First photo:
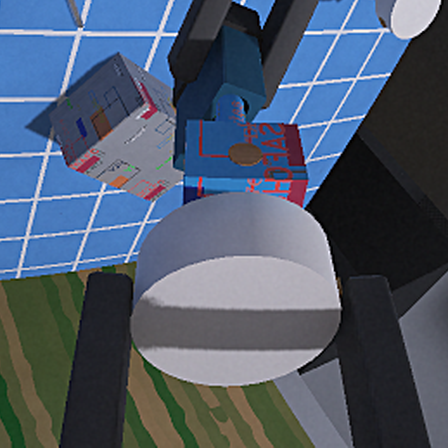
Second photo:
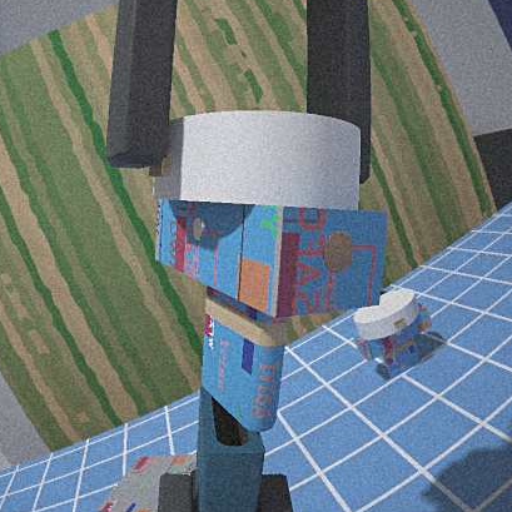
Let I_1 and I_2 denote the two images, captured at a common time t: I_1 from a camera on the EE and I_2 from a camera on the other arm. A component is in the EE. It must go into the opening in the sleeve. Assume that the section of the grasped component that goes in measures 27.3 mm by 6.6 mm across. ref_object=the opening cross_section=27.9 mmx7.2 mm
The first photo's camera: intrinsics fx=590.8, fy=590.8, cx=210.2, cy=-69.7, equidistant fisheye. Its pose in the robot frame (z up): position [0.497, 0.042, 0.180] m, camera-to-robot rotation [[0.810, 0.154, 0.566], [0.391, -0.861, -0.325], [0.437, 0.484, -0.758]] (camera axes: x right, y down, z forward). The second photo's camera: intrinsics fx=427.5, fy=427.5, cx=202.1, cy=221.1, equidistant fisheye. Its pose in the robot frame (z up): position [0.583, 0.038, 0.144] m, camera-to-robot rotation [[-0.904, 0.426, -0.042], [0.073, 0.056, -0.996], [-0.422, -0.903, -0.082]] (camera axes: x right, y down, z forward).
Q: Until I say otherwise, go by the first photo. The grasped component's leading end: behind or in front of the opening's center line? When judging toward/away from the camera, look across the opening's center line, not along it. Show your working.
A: The first photo: tip at [226, 134], opening at [217, 135]
The second photo: tip at [235, 403], opening at [228, 415]
Let g be the gap along the axis, d the offset away from the first photo's camera, and s the offset to the right in the first photo
s ≈ 2.3 mm
In the first photo it looks -0.1 mm out along the axis: 0.65 g + 0.76 d - 0.01 s = -0.1
In the second photo it looks 2.7 mm out along the axis: 0.88 g + 0.39 d - 0.27 s = 2.7
Solving: g = 6.1 mm, d = -5.4 mm
So: In front
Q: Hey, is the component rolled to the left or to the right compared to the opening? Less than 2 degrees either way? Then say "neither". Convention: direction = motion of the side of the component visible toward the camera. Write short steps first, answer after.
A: Across its tip, its midline runs from [214, 134] to [239, 134]
Matched to the opening, that would run from [215, 130] to [237, 138]
So it's rolled about 22° to the left
So: Left
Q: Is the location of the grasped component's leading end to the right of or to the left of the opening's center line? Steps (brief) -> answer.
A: Tip at [226, 134], opening at [217, 135]
Gap along the axis ≈ 6.3 mm
Pushed straight in, it lands at [226, 119]
Its miss has a component of 8.8 px to the right
Scale that way ≈ 3.8 px/mm
Offset = 8.8 / 3.8 = 2.3 mm
So: Right
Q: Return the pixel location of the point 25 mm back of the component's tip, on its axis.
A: [229, 206]
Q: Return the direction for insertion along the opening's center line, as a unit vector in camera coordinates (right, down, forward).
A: [-0.01, -0.36, 0.93]
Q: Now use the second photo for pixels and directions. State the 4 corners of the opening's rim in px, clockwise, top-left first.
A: [210, 390], [237, 391], [251, 445], [217, 445]
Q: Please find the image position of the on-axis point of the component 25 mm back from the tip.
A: [243, 295]
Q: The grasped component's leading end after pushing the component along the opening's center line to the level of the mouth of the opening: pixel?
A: [233, 427]
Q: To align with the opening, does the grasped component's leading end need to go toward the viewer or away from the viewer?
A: Away
